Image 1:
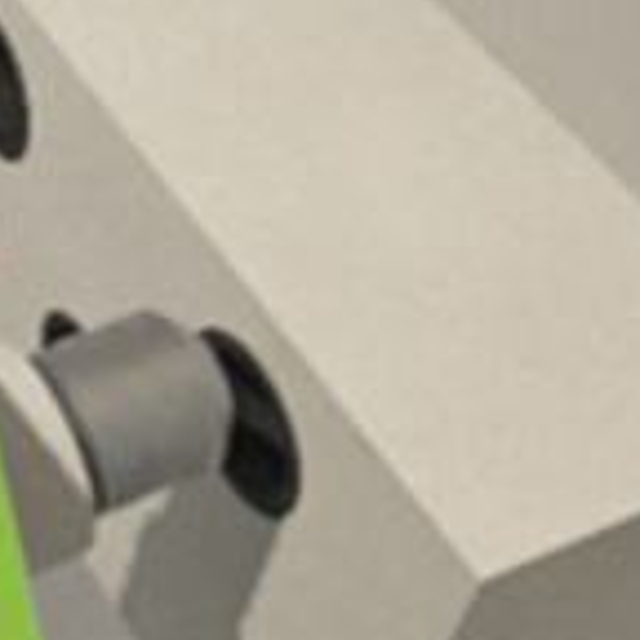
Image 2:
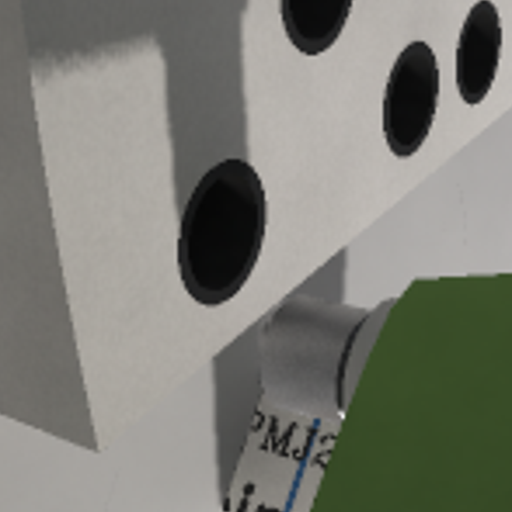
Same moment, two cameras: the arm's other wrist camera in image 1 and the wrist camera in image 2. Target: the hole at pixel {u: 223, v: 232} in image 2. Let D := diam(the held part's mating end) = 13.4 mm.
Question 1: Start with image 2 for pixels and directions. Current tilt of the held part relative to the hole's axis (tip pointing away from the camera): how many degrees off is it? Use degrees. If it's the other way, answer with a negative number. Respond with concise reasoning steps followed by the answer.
Tip at [279, 349]
10 mm back along its center line: [352, 366]
If it were straight, that would be at [353, 370]
The difference has a component of 1.8 px toward the camera
At about 3.95 px/mm, that's 1.8 / 3.95 = 0.5 mm
Its rear end leans asin(0.5 / 10) = 3° that way, so its tip points away from the camera
=> 3
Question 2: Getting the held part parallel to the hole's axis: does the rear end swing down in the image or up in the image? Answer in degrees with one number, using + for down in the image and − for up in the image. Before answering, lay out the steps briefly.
Tip at [279, 349]
10 mm back along its center line: [352, 366]
If it were straight, that would be at [353, 370]
The difference has a component of 3.3 px up in the image
At about 8.85 px/mm, that's 3.3 / 8.85 = 0.4 mm
Its rear end leans asin(0.4 / 10) = 2° that way, so its tip points down in the image
=> 2
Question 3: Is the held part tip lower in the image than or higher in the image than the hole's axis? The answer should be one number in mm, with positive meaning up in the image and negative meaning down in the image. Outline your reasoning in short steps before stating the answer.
Tip at [279, 349], hole at [223, 232]
Gap along the axis ≈ 7.7 mm
Pushed straight in, it lands at [225, 333]
Its miss has a component of 97.0 px down in the image
Scale that way ≈ 8.51 px/mm
Offset = 97.0 / 8.51 = 11.4 mm
=> -11.4
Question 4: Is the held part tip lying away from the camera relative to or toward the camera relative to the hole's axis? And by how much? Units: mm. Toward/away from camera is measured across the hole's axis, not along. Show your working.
Image 2: tip at [279, 349], hole at [223, 232]
Image 1: tip at [197, 379], hole at [241, 423]
Let g be the gap along the axis, d the offset away from image 2's camera, and s the offset downward in image 2
s ≈ 11.4 mm
In image 2 it looks 9.3 mm out along the axis: 0.83 g + 0.55 d - 0.03 s = 9.3
In image 1 it looks -4.3 mm across the axis (down is positive): -0.99 d + 0.12 s = -4.3
Solving: g = 7.8 mm, d = 5.7 mm
=> 5.7 mm away
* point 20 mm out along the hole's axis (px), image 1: [31, 503]
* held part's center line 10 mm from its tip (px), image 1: [84, 427]
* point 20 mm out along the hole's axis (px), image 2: [375, 269]
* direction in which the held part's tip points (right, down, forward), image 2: [-0.90, -0.14, 0.41]
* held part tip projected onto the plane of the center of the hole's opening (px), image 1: [282, 347]
